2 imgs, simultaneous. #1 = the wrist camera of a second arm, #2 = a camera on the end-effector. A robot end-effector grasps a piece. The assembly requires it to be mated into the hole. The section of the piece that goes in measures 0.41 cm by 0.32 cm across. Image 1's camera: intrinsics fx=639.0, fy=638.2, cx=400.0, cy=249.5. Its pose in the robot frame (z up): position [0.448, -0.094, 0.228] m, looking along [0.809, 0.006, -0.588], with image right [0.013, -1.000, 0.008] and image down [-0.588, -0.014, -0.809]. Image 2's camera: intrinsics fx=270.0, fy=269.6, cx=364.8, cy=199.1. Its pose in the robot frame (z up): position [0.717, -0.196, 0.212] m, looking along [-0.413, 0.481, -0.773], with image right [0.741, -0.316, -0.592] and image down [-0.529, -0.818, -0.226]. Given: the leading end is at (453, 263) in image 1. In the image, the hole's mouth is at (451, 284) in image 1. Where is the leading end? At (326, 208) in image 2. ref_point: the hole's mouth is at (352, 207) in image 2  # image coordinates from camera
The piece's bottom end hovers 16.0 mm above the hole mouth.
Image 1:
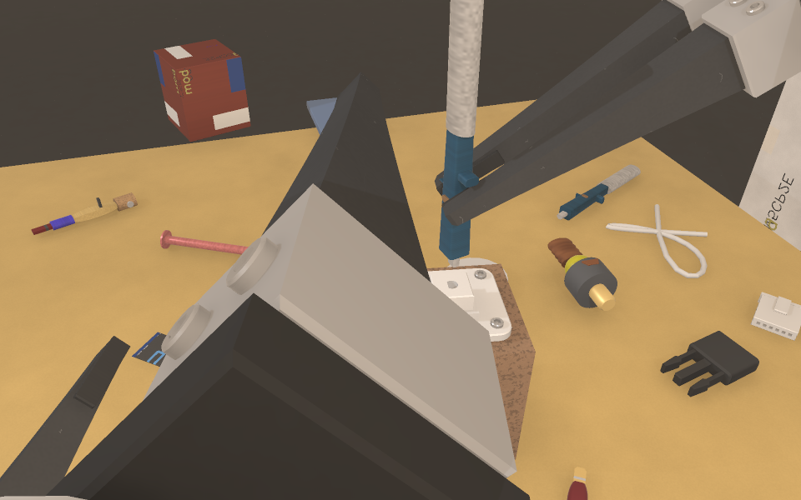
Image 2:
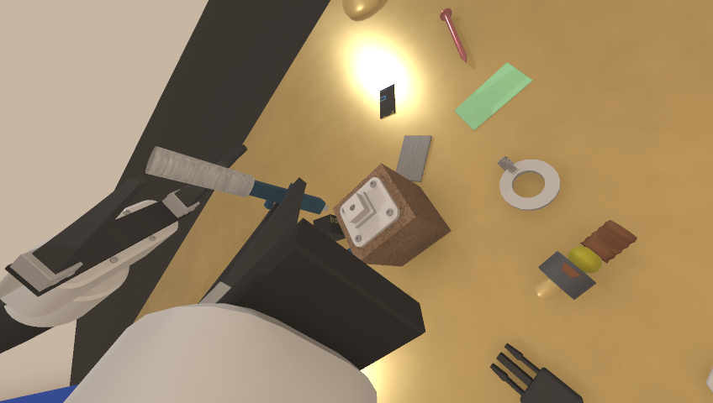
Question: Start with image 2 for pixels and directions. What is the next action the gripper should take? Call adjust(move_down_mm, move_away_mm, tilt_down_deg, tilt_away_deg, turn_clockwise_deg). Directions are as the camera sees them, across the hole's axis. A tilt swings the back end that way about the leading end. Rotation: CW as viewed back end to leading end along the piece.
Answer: adjust(-5.3, -6.4, -1, -2, 21)
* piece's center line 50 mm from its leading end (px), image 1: (460, 134)
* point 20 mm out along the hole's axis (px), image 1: (454, 240)
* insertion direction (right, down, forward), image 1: [-0.01, 0.81, 0.59]
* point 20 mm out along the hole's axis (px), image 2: (331, 200)
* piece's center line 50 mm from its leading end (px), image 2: (252, 187)
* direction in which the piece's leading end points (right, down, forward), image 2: [0.62, 0.22, 0.75]
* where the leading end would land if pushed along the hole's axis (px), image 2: (343, 212)
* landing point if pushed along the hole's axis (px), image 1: (450, 299)
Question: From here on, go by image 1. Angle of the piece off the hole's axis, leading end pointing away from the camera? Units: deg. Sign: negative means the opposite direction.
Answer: 2
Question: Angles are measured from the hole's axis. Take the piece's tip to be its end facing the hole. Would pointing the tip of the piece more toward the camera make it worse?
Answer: No
